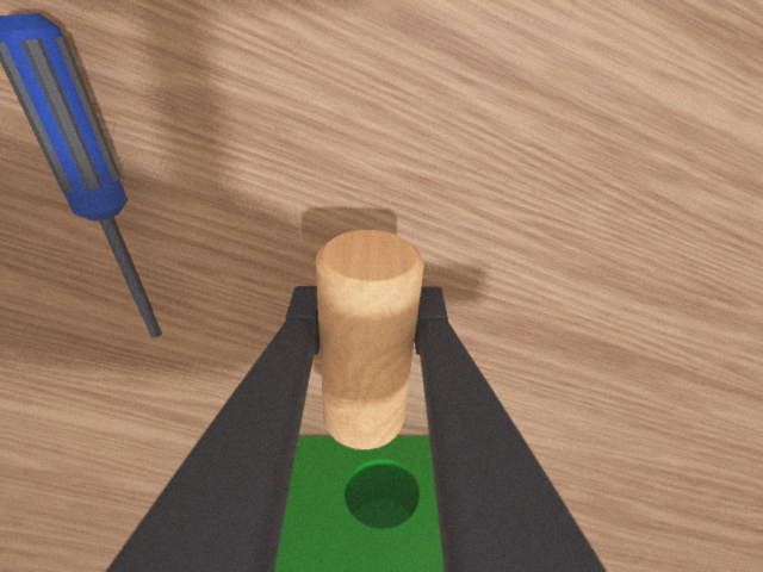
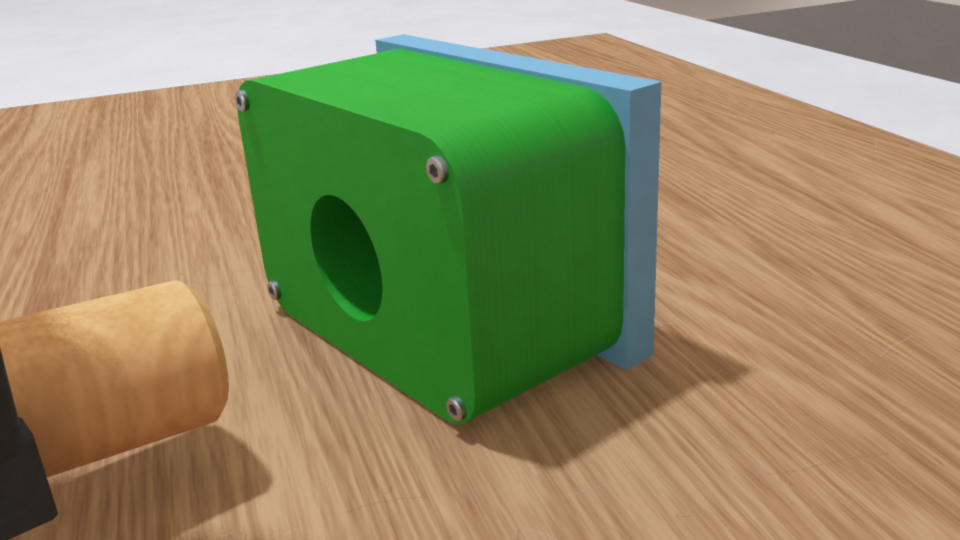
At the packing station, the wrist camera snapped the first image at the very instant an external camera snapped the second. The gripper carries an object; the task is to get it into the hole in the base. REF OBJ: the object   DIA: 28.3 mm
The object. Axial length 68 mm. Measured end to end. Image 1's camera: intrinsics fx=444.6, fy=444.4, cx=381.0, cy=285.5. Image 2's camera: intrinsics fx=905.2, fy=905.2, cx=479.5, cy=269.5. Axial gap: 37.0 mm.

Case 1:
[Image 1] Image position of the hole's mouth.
(382, 491)

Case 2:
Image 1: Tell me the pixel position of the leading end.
(363, 416)

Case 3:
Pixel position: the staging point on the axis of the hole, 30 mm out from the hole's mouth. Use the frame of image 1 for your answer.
(382, 441)

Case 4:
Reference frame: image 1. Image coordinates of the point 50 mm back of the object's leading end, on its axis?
(368, 307)

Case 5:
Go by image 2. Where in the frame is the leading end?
(203, 348)

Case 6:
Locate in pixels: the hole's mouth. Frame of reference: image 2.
(344, 258)

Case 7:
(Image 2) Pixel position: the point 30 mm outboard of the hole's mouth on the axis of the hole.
(217, 303)

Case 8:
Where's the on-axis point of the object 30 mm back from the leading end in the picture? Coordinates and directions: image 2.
(37, 395)

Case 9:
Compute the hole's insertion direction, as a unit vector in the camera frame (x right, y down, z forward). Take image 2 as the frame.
[0.77, -0.31, 0.56]

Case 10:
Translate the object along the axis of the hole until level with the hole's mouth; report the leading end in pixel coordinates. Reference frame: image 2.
(363, 288)

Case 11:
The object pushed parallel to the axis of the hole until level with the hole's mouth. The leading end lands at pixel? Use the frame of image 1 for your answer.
(365, 480)

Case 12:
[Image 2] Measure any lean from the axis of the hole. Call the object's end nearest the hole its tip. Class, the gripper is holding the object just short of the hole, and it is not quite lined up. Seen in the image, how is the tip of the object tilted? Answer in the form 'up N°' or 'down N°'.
down 5°

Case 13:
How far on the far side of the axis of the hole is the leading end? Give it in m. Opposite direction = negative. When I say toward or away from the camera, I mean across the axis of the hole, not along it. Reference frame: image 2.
-0.0035

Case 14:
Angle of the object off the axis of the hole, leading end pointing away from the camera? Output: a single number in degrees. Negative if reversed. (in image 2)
0

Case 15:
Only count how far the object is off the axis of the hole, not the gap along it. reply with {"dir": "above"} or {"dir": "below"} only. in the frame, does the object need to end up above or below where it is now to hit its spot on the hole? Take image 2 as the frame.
{"dir": "above"}

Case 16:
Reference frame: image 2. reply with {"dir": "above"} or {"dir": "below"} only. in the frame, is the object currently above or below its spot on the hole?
{"dir": "below"}
